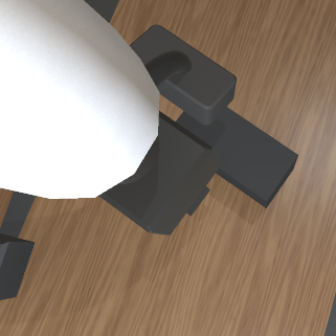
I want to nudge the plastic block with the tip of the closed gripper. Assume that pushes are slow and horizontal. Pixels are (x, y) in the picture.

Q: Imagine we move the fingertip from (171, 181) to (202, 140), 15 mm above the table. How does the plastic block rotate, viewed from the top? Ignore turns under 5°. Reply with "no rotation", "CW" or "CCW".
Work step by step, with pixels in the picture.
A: In the picture, it goes mostly up.
The center of mass is at (235, 152). Projected to the push's height, it's at (236, 156).
The push's line passes left of the center of mass.
Pushing up, left of the center of mass, turns it clockwise.
Answer: CW
